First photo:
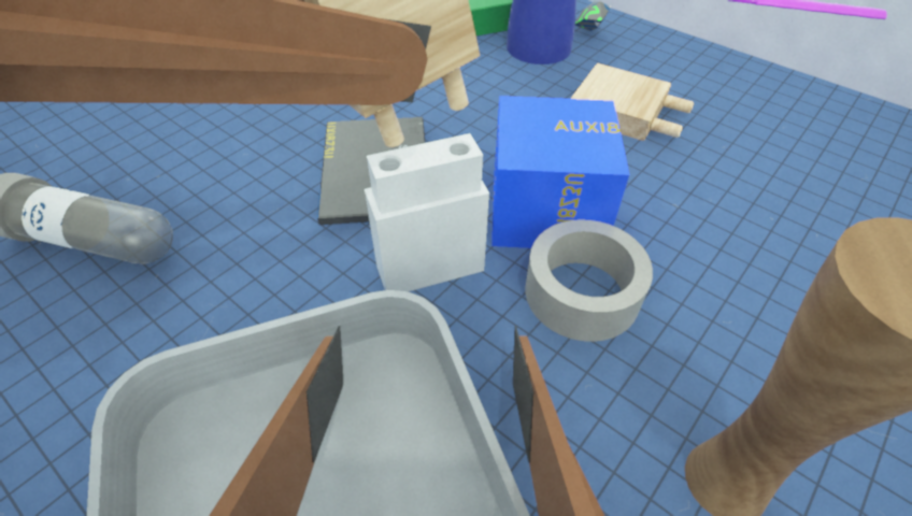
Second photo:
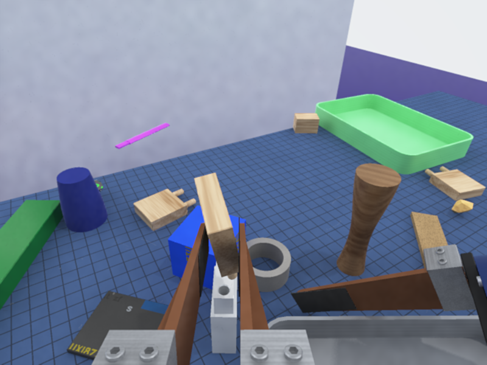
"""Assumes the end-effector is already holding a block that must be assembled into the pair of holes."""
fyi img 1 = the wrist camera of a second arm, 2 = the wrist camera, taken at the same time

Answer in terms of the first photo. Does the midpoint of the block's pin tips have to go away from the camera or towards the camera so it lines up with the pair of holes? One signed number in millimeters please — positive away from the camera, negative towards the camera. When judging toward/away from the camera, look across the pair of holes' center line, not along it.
2
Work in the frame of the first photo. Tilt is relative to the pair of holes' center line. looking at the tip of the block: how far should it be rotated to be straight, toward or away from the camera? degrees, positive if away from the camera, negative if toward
+4°
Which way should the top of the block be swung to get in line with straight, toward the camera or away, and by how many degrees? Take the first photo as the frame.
Toward the camera, 4°
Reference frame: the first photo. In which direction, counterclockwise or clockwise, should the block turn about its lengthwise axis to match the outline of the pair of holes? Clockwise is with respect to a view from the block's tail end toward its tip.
Clockwise
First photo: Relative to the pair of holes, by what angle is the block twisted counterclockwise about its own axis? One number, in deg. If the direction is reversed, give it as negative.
14
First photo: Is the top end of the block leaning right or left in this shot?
Left.
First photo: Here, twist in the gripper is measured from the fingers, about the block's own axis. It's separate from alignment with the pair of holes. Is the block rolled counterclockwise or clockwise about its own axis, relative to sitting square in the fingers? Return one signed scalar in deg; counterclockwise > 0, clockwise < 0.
15
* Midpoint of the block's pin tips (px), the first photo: (427, 124)
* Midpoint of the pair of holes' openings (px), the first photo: (424, 155)
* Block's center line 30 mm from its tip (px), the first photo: (395, 20)
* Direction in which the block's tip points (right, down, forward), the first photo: [0.23, 0.68, 0.69]
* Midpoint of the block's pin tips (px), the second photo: (227, 258)
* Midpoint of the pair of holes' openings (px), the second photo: (224, 274)
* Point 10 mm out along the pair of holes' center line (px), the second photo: (224, 262)
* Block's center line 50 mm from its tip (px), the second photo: (212, 203)
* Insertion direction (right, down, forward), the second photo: [-0.02, 0.83, 0.55]
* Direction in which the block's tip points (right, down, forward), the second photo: [0.12, 0.70, 0.70]
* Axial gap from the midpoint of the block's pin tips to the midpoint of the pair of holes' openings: 12 mm
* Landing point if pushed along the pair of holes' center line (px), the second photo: (227, 273)
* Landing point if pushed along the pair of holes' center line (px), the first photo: (429, 158)
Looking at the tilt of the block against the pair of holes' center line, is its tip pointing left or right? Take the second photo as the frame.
Right
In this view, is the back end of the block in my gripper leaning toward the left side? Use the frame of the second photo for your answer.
Yes
